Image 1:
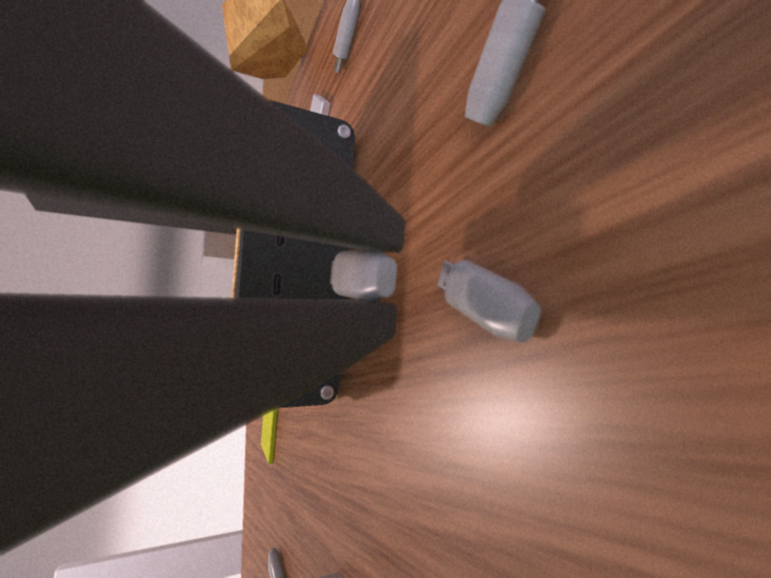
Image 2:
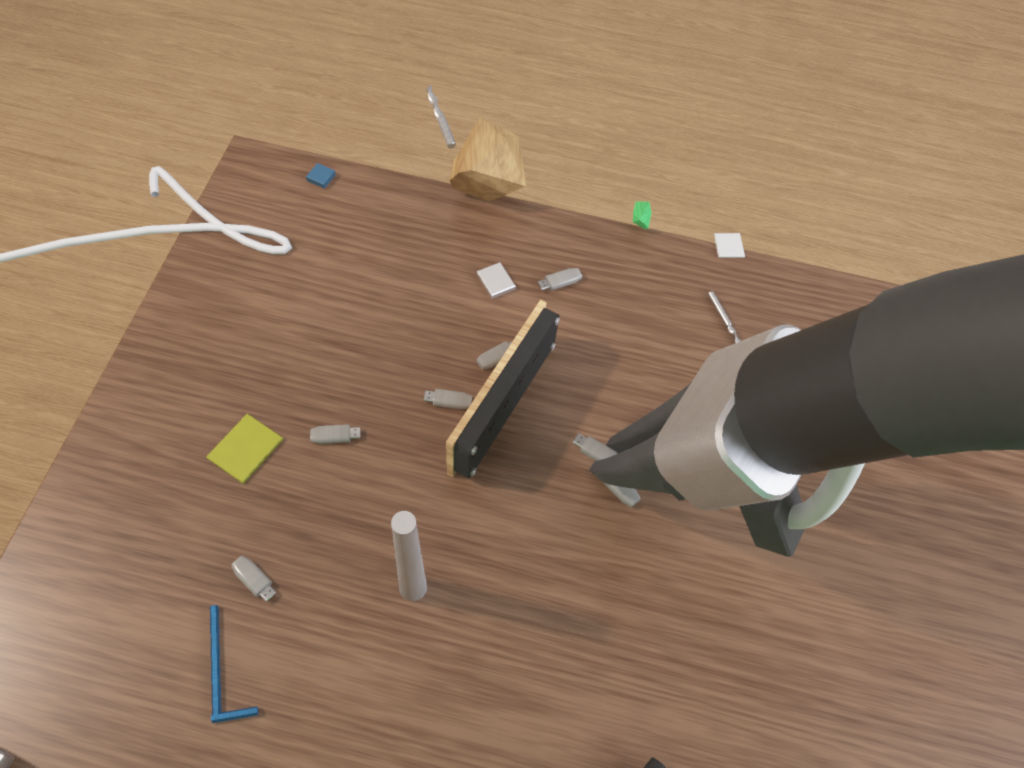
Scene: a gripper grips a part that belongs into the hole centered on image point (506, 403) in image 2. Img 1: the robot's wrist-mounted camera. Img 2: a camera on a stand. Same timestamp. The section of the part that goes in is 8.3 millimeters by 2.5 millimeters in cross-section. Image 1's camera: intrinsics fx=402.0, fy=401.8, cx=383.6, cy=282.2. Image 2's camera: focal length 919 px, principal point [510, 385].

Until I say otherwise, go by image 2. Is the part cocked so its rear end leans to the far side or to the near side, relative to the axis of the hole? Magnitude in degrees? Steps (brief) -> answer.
If it were straight, the part would be seen about 83° from end-on
It's seen about 82° from end-on
Its rear end leans 83 - 82 = 1° to the near side, so its tip points to the far side
Answer: Near side, 1 deg

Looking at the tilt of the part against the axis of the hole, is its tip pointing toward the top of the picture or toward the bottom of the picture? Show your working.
Tip at [575, 437]
20 mm back along its center line: [601, 453]
If it were straight, that would be at [602, 451]
The difference has a component of 2.1 px toward the bottom of the picture
At about 1.55 px/mm, that's 2.1 / 1.55 = 1.4 mm
Its rear end leans asin(1.4 / 20) = 4° that way, so its tip points toward the top of the picture
Answer: Up

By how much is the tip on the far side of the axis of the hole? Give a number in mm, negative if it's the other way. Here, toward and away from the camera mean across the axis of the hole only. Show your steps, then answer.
Image 2: tip at [575, 437], hole at [506, 403]
Image 1: tip at [335, 272], hole at [277, 284]
Let g be the gap along the axis, d the offset away from image 2's camera, and s the offset downward in image 2
s ≈ -0.4 mm
In image 2 it looks 50.0 mm out along the axis: 0.98 g + 0.2 d = 50.0
In image 1 it looks 16.8 mm out along the axis: 0.21 g + 0.92 d + 0.33 s = 16.8
Solving: g = 49.6 mm, d = 7.1 mm
Answer: 7.1

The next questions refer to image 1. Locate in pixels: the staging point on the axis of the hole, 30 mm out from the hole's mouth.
[296, 283]

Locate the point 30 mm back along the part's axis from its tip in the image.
[380, 276]

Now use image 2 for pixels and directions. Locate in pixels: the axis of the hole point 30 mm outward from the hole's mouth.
[547, 424]

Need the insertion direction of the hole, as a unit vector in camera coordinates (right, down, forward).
[-0.87, -0.44, 0.20]

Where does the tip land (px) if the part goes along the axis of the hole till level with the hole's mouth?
[508, 403]

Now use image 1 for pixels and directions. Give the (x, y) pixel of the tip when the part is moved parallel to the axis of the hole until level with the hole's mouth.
[292, 277]

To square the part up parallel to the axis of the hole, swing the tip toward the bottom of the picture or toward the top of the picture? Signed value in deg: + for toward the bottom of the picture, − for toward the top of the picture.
4

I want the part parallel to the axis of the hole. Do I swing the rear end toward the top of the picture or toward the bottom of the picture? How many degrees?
Up, 4 deg
